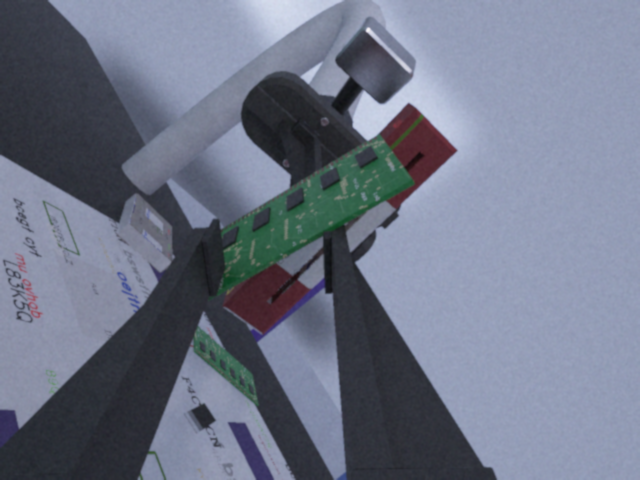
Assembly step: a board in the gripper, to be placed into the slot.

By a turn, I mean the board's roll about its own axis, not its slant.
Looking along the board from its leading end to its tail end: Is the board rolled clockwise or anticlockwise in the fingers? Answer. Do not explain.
Clockwise
